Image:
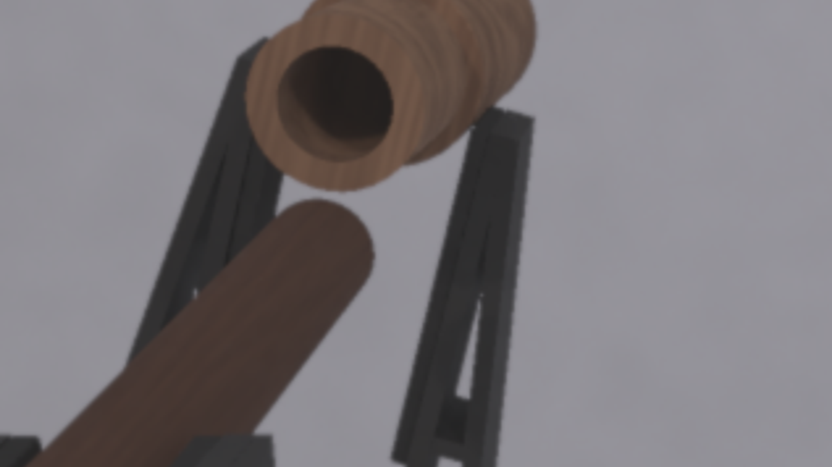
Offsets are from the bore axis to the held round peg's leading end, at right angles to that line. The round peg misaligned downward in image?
Yes
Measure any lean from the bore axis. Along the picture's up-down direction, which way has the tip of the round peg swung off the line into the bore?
Upward
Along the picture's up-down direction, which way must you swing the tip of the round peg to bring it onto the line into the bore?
Downward
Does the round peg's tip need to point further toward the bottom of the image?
Yes
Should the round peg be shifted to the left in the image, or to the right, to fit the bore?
It should be shifted to the right.
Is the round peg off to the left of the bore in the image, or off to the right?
It's off to the left.
